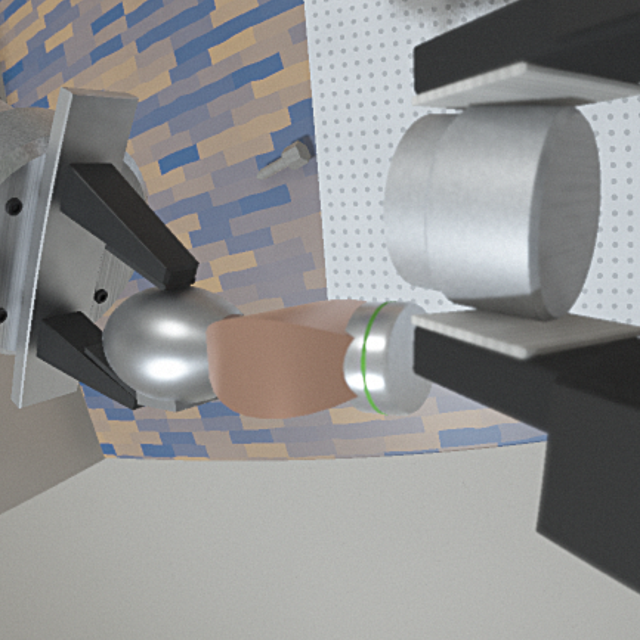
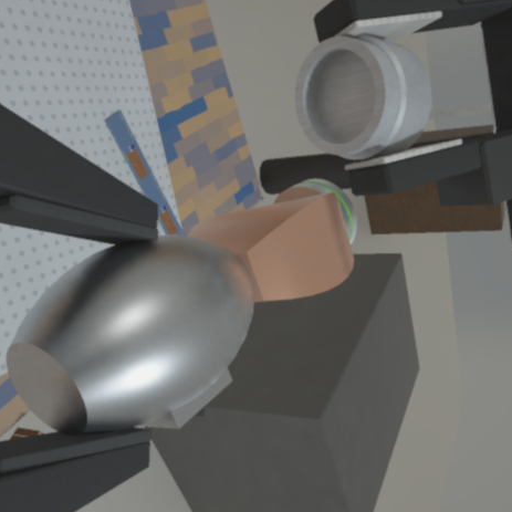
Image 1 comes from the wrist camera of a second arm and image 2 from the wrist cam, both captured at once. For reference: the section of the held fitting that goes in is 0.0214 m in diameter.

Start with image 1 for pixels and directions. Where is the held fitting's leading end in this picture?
(413, 358)
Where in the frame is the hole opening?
(433, 200)
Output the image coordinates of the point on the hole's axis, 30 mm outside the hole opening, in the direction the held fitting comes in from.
(297, 187)
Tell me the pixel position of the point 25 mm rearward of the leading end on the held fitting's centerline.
(303, 353)
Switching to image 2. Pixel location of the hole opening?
(337, 97)
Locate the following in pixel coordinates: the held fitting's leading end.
(322, 217)
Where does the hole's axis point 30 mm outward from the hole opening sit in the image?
(256, 89)
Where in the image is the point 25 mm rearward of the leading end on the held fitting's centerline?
(272, 249)
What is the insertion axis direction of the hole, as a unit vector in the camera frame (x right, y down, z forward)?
[0.55, -0.26, 0.79]
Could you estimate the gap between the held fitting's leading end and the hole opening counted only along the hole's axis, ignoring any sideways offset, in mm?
5
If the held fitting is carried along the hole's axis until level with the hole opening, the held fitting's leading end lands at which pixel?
(333, 215)
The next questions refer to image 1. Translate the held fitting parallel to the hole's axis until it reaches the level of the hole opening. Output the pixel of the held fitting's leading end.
(438, 365)
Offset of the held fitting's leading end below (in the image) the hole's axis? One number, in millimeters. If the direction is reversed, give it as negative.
+27
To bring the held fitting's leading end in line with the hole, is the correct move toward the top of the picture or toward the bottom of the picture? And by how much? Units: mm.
27 mm up
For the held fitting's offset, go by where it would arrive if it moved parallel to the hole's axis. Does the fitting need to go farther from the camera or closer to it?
Closer to the camera, by 13 mm.
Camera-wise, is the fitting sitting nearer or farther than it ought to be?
farther
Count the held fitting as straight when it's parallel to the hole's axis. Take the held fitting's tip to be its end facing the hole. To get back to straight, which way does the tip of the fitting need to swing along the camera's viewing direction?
Toward the camera
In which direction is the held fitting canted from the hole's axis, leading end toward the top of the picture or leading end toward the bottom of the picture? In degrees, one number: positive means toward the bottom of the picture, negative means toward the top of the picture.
-11
